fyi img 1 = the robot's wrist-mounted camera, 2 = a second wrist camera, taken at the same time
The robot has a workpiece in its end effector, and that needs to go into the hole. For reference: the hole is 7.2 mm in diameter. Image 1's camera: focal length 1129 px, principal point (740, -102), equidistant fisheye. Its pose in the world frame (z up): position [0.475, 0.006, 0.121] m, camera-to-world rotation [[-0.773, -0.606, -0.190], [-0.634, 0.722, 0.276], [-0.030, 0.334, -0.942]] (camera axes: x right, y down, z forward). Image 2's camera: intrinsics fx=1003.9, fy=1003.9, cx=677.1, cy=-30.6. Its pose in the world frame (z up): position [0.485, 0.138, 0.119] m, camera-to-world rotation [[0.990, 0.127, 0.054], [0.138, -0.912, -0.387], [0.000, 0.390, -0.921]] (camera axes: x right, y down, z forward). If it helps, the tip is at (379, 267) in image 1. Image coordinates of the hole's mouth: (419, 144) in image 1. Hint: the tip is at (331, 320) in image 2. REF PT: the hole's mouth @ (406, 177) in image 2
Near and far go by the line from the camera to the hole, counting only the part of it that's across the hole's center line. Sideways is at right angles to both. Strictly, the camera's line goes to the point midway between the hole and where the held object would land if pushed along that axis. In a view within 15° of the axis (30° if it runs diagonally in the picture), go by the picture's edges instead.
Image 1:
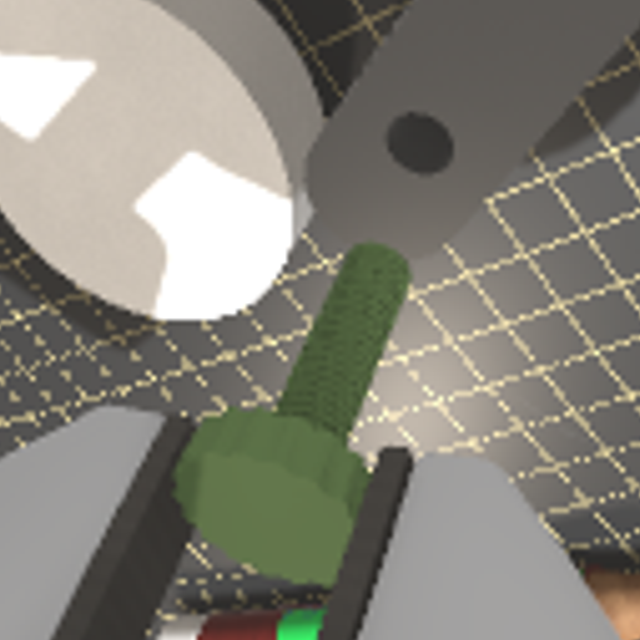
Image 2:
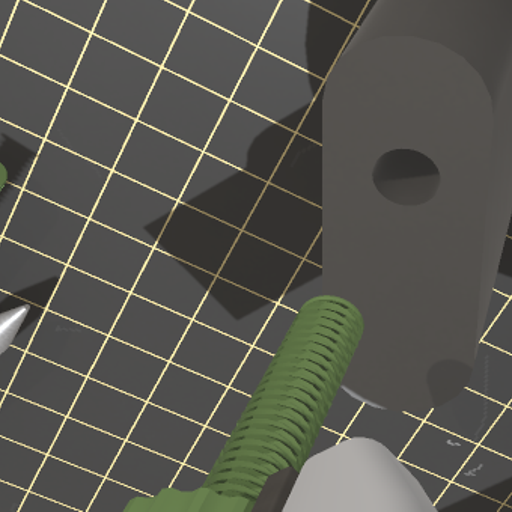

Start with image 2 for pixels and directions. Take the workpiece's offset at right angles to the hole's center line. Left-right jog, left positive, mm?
-1 mm

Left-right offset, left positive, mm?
1 mm

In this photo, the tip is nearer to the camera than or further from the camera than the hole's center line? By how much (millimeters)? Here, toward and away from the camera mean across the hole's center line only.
2 mm further

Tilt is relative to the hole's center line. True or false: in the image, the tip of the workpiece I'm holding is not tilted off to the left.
True

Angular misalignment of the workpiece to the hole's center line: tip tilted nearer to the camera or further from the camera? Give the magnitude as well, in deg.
1 degree further
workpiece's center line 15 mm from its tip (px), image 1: (324, 393)
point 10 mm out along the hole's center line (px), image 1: (390, 201)
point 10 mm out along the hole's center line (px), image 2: (380, 237)
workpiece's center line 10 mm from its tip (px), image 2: (288, 408)
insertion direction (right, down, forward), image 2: [0.00, -0.39, 0.92]
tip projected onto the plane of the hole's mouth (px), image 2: (391, 186)
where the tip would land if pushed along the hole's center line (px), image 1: (439, 144)

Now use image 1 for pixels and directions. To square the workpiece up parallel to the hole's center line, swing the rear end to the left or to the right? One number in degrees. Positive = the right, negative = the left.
-1
